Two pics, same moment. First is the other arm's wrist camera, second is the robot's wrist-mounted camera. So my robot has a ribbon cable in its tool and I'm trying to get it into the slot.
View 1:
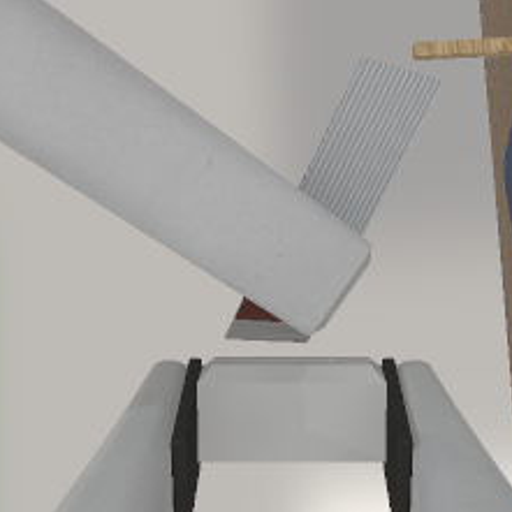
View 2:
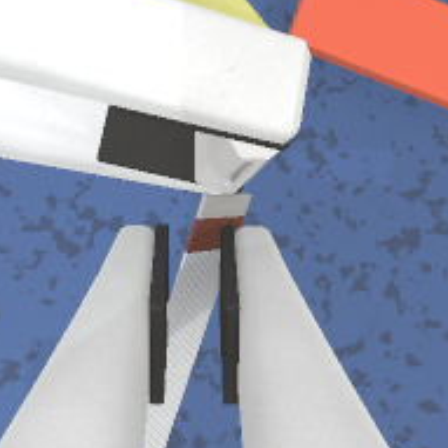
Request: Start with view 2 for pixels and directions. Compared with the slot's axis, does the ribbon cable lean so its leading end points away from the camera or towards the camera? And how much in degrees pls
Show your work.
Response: If it were straight, the ribbon cable would be seen about 78° from end-on
It's seen about 100° from end-on
Its back end leans 100 - 78 = 22° away from the camera, so its leading end points towards the camera
So: 22 degrees towards

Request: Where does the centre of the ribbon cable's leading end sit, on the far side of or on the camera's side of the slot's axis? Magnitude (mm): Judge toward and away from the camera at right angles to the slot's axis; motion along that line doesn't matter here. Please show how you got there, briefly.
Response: View 2: leading end at (228, 194), slot at (238, 174)
View 1: leading end at (267, 339), slot at (283, 361)
Let g be the gap along the axis, d the offset away from view 2's camera, and s the offset to the right in view 2
s ≈ -1.7 mm
In view 2 it looks 3.5 mm out along the axis: 0.97 g + 0.22 d = 3.5
In view 1 it looks -2.7 mm across the axis (right is positive): 0.98 d - 0.2 s = -2.7
Solving: g = 4.3 mm, d = -3.1 mm
So: 3.1 mm to the camera's side

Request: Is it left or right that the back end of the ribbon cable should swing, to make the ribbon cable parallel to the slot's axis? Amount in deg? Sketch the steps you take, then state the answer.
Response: Leading end at (228, 194)
30 mm back along its center line: (173, 357)
If it were straight, that would be at (229, 378)
The difference has a component of 58.1 px left
At about 5.99 px/mm, that's 58.1 / 5.99 = 9.7 mm
Its back end leans asin(9.7 / 30) = 19° that way, so its leading end points right
So: 19 degrees right

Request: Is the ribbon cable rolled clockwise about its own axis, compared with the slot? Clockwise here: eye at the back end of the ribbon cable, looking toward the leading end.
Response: no

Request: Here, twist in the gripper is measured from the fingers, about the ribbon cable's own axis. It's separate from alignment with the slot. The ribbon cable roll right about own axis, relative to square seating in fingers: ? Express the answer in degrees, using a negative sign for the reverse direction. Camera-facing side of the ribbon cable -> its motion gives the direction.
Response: -30

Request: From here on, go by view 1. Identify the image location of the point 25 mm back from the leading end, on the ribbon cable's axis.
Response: (331, 214)

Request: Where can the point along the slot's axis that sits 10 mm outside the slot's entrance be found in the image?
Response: (283, 303)

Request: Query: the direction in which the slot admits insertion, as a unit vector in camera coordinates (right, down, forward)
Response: [0.00, 0.99, 0.11]

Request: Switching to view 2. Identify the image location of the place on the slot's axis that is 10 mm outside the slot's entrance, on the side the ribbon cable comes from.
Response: (238, 231)

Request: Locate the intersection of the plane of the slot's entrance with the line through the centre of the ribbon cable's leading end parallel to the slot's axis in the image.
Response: (228, 170)

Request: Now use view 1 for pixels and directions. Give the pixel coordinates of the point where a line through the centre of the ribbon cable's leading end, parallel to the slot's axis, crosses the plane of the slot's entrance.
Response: (267, 364)

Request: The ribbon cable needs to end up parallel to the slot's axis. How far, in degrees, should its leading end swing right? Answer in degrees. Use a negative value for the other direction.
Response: 24
